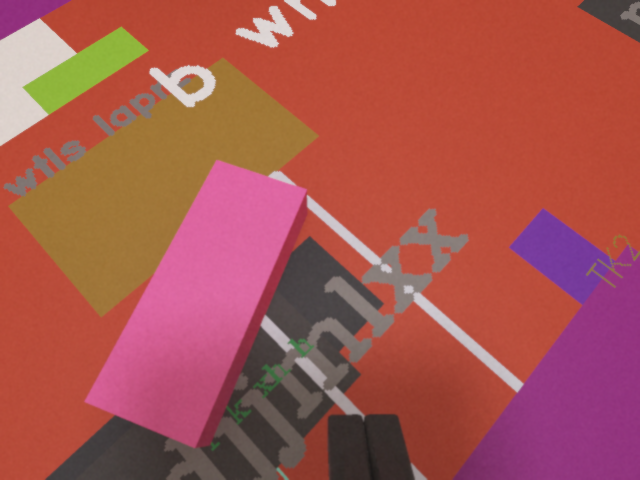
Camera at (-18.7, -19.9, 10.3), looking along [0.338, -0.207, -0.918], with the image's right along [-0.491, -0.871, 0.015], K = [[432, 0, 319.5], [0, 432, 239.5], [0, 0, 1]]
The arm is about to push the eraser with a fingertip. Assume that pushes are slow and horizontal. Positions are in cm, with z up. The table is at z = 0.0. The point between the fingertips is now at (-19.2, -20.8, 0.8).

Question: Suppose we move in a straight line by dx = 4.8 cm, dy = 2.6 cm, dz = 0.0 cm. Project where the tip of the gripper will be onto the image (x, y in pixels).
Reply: (153, 287)

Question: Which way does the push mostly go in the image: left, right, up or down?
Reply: left

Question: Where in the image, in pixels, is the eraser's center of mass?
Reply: (213, 293)

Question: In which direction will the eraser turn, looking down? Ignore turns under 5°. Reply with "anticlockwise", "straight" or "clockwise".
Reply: clockwise
